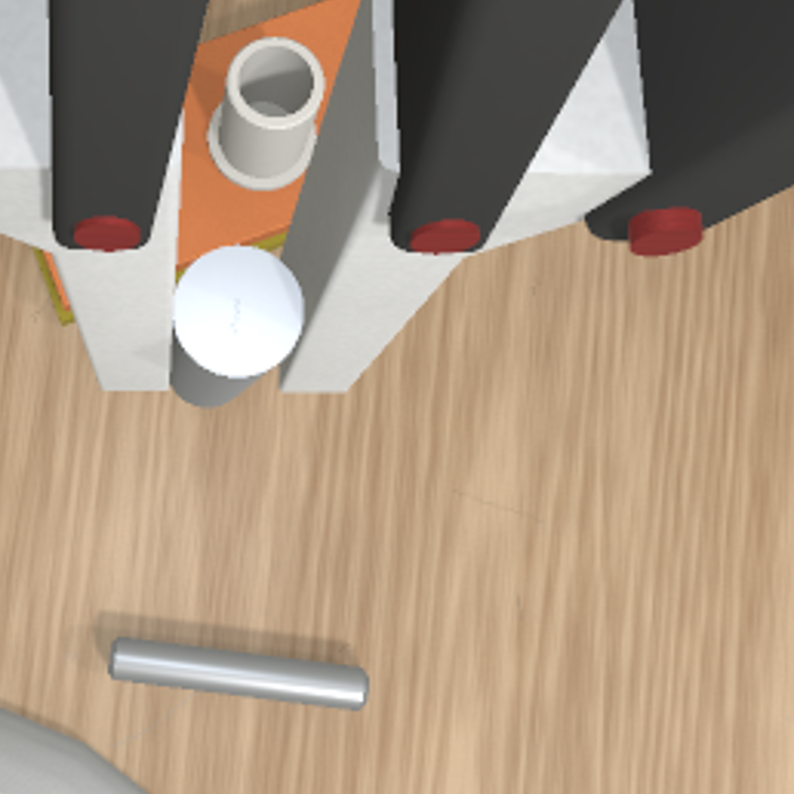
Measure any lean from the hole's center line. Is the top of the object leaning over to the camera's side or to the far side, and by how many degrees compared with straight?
To the camera's side, 7.0 degrees.
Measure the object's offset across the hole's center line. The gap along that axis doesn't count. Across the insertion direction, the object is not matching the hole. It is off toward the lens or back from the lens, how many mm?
Toward the lens, 54.4 mm.
